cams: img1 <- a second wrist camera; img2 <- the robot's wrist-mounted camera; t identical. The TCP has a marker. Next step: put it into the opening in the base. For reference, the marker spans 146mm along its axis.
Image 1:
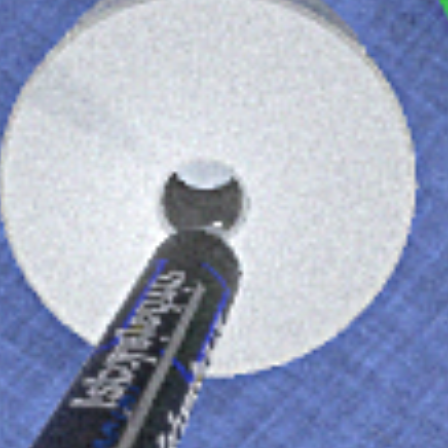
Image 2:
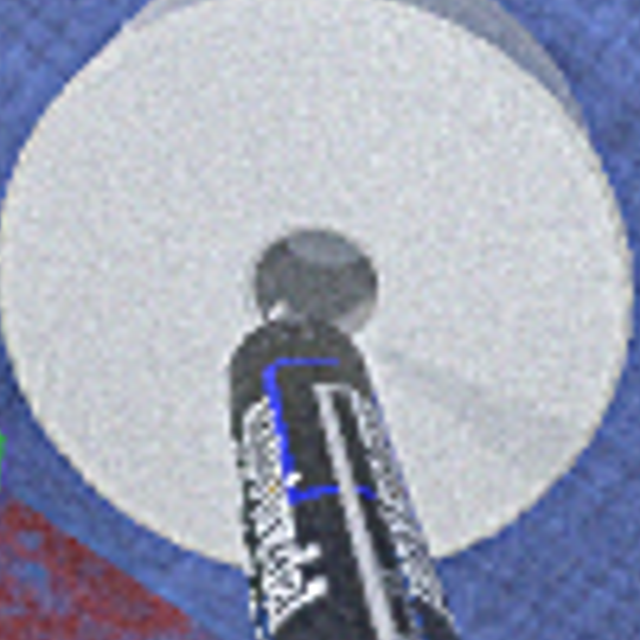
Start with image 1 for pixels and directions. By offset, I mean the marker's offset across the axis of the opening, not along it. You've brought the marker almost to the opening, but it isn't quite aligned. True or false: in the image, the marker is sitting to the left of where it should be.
False

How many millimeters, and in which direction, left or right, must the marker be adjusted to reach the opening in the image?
4.1 mm, left

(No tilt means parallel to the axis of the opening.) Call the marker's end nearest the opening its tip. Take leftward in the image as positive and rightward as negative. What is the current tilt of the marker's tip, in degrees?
-8.5°
